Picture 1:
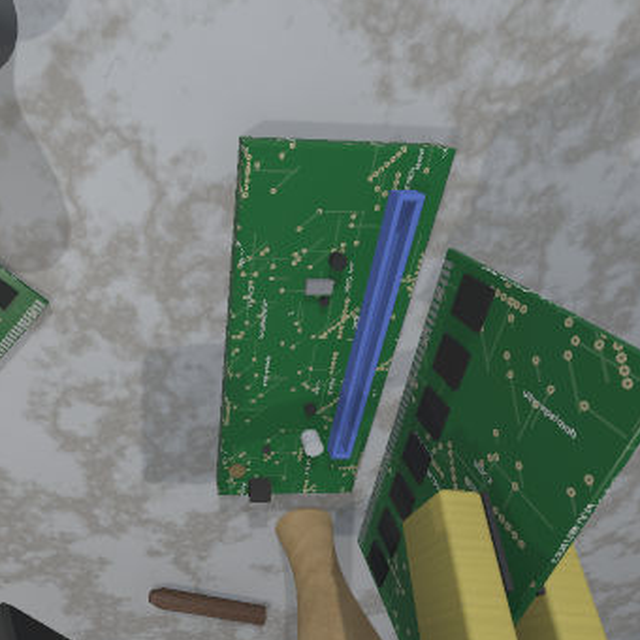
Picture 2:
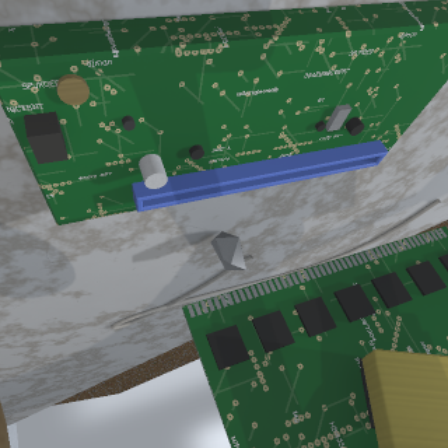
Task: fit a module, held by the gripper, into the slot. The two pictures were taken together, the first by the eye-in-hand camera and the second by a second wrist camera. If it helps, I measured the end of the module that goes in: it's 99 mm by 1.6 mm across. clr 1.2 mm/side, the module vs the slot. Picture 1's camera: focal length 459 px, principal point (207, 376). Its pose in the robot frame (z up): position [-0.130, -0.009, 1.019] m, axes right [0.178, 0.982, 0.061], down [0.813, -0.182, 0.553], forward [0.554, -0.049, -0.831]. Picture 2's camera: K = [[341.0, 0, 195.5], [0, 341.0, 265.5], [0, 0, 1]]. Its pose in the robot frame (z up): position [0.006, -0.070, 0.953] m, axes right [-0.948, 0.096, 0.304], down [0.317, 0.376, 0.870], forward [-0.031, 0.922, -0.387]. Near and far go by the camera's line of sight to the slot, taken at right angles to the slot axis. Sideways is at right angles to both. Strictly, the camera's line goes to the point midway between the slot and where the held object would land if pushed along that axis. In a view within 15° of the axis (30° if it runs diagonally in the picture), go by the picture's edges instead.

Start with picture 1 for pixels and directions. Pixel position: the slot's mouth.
(370, 350)

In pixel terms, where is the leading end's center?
(395, 423)

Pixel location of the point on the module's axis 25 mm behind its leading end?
(439, 487)

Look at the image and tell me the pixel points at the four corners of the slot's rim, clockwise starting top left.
(404, 203), (417, 204), (346, 454), (337, 454)

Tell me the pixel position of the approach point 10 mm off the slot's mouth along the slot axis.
(381, 365)

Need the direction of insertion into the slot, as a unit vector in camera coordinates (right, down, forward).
[-0.06, -0.55, 0.83]

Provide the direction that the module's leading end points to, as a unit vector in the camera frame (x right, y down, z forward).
[-0.07, -0.52, 0.85]

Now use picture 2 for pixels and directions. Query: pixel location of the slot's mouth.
(271, 180)

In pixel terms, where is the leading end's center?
(327, 262)

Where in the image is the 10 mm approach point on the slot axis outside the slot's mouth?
(281, 201)

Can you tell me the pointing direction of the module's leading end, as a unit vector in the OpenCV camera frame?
[-0.34, -0.86, 0.37]

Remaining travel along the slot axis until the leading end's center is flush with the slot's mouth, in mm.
40.4 mm

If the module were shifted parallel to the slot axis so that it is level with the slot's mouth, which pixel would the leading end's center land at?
(277, 167)

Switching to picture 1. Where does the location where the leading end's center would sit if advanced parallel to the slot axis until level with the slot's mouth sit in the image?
(350, 350)

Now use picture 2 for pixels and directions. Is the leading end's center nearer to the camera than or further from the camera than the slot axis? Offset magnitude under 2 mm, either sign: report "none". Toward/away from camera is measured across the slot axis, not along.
Nearer

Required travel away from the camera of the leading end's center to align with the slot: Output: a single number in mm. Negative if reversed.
6.3

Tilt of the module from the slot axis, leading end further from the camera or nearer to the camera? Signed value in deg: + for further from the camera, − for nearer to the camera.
-1

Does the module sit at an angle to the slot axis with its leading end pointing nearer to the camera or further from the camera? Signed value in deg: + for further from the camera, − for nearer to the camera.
-1

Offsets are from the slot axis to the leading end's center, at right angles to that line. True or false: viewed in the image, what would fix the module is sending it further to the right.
False

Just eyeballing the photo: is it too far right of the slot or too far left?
It's too far right.

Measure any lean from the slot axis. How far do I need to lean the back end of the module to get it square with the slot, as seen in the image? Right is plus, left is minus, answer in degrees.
-2°

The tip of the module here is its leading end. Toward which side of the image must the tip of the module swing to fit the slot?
Right
